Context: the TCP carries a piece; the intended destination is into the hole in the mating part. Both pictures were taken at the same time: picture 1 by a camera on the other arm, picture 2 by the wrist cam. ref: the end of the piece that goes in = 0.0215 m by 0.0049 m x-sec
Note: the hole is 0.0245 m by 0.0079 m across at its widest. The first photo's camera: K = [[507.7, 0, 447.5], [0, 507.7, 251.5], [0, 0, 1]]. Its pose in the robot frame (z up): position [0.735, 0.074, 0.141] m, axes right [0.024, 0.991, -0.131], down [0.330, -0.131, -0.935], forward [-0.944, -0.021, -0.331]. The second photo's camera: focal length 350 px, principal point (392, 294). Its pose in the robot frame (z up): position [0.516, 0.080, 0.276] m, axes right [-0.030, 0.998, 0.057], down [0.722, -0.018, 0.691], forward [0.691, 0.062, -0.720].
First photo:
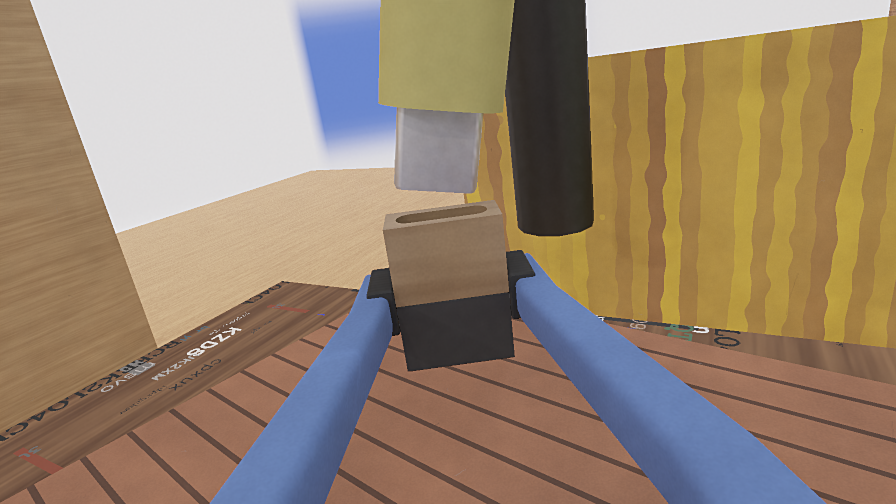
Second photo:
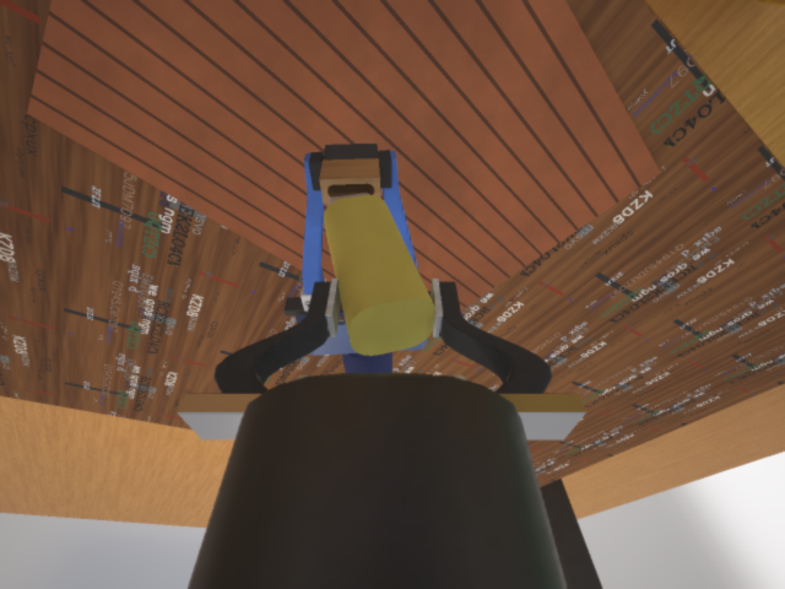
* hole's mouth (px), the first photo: (441, 214)
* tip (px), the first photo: (435, 189)
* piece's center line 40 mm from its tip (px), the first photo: (445, 21)
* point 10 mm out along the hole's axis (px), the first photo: (436, 177)
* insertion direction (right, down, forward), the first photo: [0.12, 0.93, 0.36]
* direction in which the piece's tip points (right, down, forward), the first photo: [-0.07, 0.93, 0.35]
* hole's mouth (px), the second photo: (351, 191)
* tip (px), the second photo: (349, 199)
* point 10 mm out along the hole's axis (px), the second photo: (350, 201)
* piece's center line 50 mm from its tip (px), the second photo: (370, 260)
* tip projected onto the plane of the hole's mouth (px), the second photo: (349, 192)
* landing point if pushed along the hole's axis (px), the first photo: (438, 215)

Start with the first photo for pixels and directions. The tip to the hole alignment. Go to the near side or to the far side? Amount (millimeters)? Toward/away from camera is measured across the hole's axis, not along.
far side, 0.5 mm

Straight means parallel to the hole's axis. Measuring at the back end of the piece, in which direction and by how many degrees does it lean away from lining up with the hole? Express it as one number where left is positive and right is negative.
-11°

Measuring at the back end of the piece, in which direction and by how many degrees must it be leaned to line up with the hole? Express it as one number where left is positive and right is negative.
+11°

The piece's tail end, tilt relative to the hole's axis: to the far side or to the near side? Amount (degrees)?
0 degrees

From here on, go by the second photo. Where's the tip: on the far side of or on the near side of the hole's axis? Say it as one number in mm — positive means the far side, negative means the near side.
0.6

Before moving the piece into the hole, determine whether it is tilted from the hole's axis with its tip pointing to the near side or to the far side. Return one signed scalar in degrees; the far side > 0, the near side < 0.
1

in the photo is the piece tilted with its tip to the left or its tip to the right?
left

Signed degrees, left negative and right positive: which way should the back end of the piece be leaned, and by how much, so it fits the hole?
-11°
